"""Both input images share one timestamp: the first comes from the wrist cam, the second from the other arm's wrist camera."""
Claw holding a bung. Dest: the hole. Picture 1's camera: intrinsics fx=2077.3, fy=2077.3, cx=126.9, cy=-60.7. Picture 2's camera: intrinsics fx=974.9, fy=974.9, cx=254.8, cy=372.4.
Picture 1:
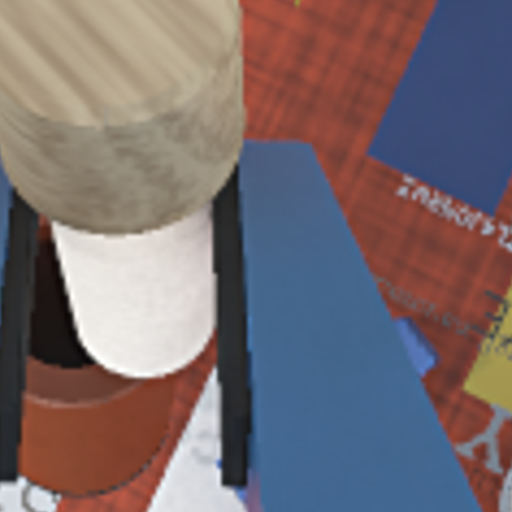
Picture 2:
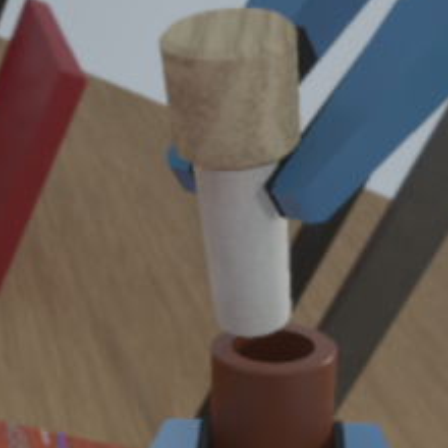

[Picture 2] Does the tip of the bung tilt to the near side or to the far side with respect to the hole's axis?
far side
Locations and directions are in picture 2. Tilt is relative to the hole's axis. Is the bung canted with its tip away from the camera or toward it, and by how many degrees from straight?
Tip away from the camera, 13°
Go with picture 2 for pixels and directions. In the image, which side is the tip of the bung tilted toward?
Right
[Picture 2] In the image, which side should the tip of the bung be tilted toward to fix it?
Left
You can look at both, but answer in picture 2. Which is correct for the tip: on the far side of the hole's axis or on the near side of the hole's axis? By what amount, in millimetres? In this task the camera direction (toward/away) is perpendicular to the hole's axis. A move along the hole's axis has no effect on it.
6 mm to the far side
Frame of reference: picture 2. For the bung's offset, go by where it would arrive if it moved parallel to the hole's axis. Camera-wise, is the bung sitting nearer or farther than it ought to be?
farther
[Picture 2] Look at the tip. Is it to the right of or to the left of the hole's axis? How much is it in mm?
3 mm left
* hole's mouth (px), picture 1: (72, 292)
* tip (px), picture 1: (145, 311)
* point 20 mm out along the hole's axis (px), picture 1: (67, 230)
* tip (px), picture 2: (252, 314)
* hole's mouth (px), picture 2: (273, 345)
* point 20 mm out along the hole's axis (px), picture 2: (276, 223)
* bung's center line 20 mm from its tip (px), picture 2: (242, 205)
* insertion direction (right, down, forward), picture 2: [-0.01, 0.90, 0.43]
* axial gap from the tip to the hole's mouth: 3 mm
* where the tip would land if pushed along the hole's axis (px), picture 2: (252, 330)
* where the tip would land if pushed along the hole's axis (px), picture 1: (145, 319)
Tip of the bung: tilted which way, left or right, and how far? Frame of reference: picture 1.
4° to the right
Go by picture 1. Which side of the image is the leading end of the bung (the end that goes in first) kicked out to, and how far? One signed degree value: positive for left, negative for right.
-4°
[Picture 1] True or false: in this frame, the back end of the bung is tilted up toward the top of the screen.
True
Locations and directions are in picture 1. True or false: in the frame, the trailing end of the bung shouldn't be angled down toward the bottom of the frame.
False
